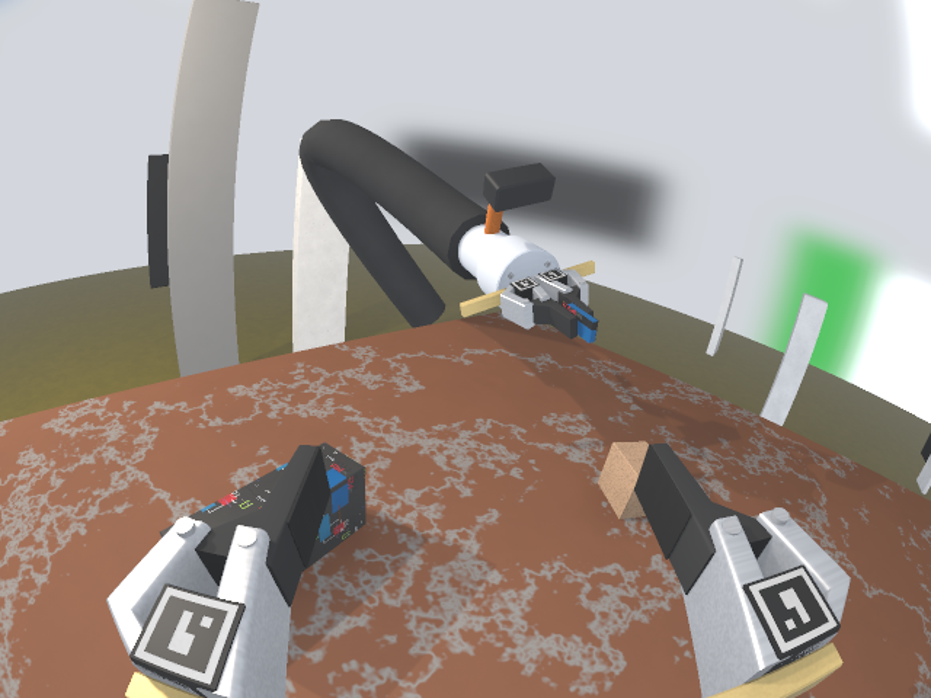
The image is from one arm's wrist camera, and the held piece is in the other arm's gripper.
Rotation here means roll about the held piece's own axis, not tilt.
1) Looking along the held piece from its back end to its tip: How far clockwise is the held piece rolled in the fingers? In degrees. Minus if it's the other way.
-10
